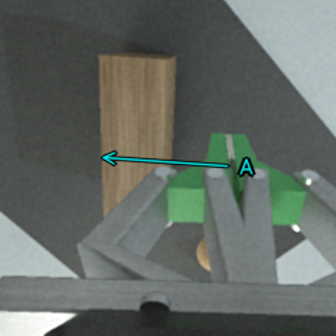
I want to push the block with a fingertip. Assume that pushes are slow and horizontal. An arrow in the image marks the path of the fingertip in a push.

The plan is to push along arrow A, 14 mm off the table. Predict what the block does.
It slides, and turns clockwise by about 60° (seen from above).
